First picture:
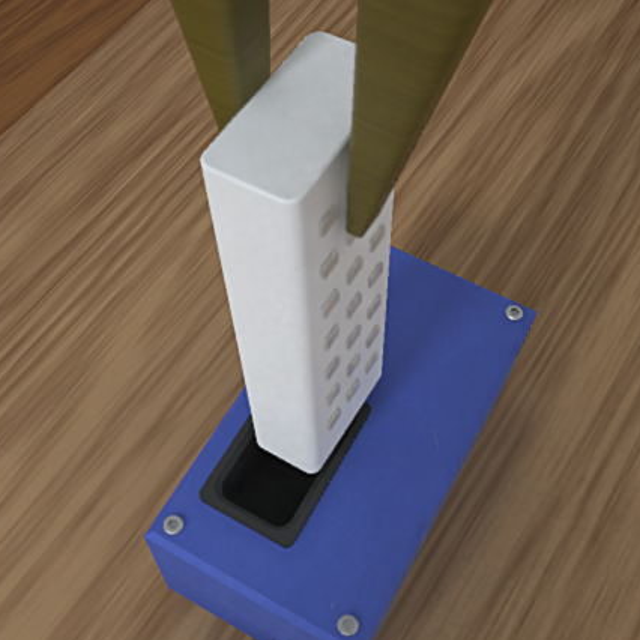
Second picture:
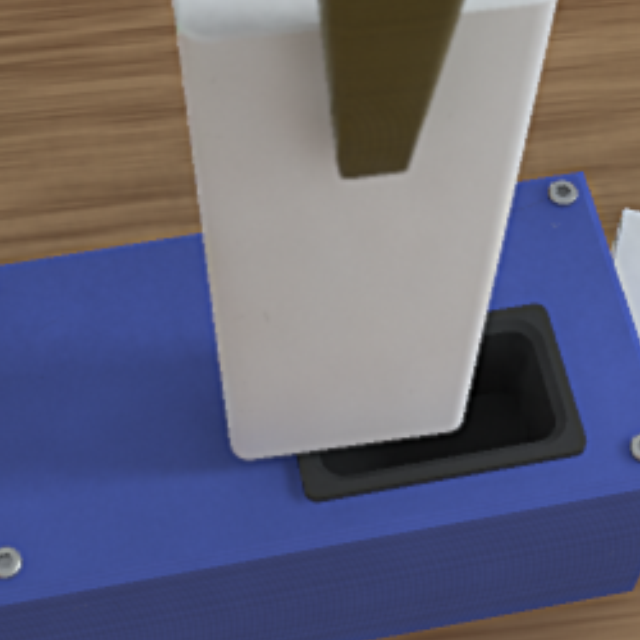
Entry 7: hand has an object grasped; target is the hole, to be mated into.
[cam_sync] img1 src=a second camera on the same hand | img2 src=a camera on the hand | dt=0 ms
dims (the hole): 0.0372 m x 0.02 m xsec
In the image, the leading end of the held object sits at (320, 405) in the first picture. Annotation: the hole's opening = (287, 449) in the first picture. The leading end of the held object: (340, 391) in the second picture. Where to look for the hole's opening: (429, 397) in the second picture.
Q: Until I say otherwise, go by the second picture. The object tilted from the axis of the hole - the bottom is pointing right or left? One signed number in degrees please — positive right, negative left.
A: -0.9
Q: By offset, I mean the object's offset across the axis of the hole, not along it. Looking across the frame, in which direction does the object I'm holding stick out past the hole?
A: To the left.
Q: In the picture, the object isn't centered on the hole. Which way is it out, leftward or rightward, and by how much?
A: Leftward, 14 mm
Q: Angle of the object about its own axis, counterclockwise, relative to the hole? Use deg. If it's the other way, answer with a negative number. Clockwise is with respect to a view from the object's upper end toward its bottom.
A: -2.1
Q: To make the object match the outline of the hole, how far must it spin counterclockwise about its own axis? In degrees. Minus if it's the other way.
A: 2.1
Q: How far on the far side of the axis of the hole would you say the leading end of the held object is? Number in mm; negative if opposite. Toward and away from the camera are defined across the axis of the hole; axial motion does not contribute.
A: -2
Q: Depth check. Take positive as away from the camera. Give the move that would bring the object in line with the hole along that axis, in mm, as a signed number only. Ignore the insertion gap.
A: +2
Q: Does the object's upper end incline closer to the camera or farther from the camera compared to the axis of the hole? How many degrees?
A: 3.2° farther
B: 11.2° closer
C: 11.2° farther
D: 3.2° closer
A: D
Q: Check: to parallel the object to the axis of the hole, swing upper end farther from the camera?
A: Yes
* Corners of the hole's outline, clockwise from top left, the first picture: (289, 376), (355, 410), (284, 529), (214, 491)
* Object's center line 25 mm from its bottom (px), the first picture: (317, 356)
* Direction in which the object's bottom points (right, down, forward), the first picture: [0.05, 0.51, 0.86]
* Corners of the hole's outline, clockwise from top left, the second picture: (300, 361), (529, 323), (562, 433), (324, 475)
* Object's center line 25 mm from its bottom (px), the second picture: (343, 317)
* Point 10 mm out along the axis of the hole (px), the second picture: (433, 366)
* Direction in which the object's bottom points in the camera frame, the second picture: [-0.01, 0.43, 0.90]
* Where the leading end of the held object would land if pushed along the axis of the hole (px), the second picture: (340, 400)
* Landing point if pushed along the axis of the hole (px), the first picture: (320, 410)
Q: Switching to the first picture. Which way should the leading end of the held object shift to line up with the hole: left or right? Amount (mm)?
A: 8 mm left
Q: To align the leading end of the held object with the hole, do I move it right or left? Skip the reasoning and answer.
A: Left
